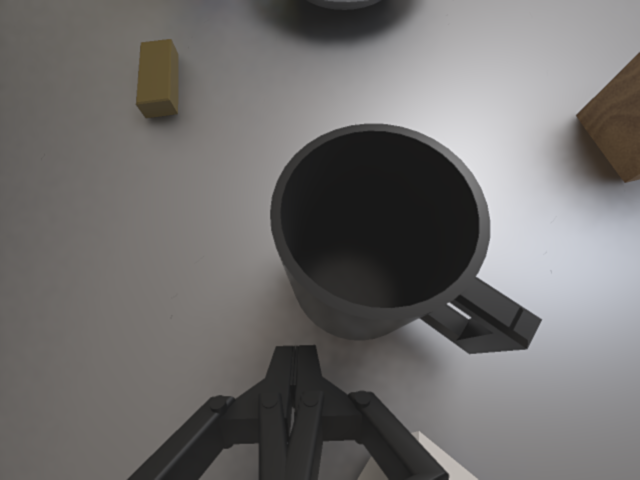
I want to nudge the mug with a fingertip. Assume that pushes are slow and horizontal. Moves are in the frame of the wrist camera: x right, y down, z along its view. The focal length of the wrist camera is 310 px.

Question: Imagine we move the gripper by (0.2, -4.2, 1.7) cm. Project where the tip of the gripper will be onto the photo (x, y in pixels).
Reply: (304, 245)

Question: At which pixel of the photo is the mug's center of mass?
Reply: (374, 260)

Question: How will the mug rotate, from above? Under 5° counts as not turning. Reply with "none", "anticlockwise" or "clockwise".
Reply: clockwise
